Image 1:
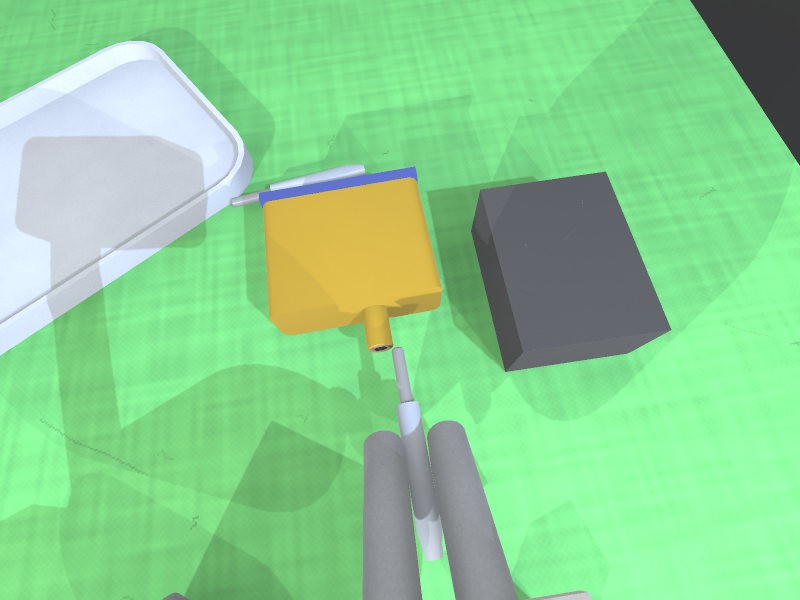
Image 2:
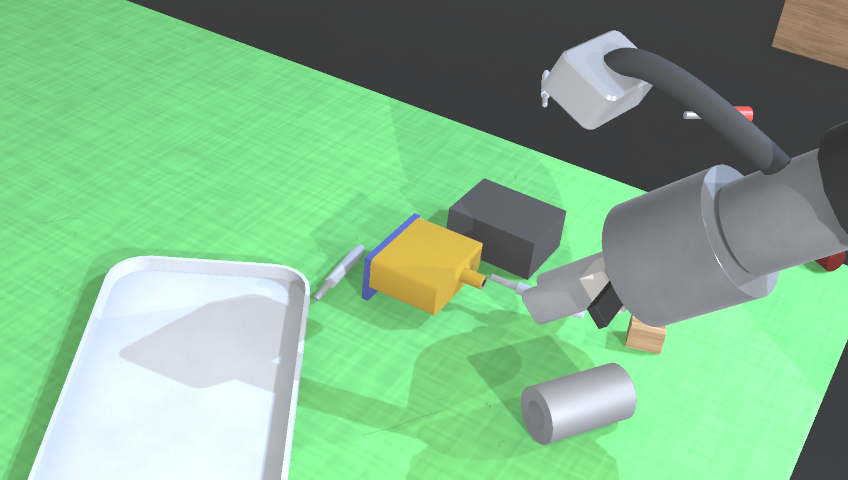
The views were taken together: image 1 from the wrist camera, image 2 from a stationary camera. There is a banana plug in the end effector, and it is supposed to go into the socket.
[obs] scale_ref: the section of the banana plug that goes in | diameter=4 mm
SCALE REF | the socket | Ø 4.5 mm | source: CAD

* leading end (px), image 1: (397, 348)
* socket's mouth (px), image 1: (380, 348)
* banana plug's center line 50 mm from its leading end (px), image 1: (427, 519)
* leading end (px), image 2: (490, 276)
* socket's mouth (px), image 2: (483, 283)
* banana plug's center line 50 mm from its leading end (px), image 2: (568, 308)
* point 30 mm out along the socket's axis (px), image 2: (529, 302)
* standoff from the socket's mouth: 1 mm
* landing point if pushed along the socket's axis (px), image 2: (488, 275)
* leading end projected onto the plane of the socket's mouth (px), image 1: (396, 343)
